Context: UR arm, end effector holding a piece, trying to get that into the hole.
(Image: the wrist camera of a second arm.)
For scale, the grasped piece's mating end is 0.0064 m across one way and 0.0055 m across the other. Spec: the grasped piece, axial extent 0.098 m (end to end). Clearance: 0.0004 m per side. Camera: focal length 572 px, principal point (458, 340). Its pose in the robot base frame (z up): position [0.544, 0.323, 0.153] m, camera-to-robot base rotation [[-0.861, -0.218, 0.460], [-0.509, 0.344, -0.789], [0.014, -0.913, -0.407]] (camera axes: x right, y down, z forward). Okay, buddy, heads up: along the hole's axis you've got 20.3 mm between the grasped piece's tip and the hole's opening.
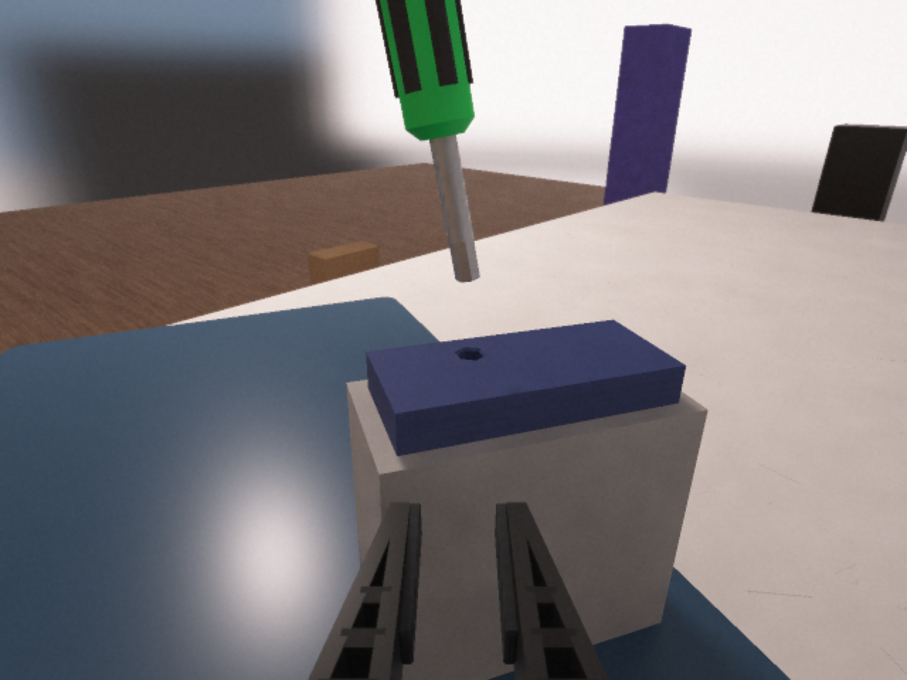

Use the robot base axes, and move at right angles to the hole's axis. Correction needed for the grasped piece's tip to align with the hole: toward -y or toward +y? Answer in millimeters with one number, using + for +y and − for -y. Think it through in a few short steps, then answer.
Move to the right ≈ 1.1 mm, along [-0.87, -0.49, 0.00]
Move away from the viewer ≈ -0.5 mm, along [0.49, -0.87, 0.00]
y: 1.1 × -0.49 + -0.5 × -0.87 = -0.1 mm
So: -0.1
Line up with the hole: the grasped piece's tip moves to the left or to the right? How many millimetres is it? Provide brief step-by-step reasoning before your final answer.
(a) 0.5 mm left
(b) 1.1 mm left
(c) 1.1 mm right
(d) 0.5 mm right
Leading end at (468, 279), hole at (470, 353)
Gap along the axis ≈ 20.3 mm
Pushed straight in, it lands at (466, 352)
Its miss has a component of 4.2 px to the left
Scale that way ≈ 3.78 px/mm
Offset = 4.2 / 3.78 = 1.1 mm
So: c
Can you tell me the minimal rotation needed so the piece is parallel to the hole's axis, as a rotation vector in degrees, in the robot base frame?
[2, -12, 0]
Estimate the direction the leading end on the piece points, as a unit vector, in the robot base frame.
[-0.20, -0.03, -0.98]
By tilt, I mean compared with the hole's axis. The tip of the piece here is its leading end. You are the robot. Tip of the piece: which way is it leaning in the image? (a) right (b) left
a
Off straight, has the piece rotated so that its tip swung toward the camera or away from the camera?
Toward the camera
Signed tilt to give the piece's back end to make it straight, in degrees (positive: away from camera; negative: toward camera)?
-4°
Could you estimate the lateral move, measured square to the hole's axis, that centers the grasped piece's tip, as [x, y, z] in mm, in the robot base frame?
[-1.2, -0.1, 0.0]
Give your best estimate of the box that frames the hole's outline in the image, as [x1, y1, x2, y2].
[457, 348, 483, 359]
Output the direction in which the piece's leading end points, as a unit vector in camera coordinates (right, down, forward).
[0.18, 0.93, 0.33]
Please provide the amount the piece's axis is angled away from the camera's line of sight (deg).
76
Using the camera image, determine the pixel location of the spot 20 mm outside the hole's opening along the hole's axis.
(472, 281)
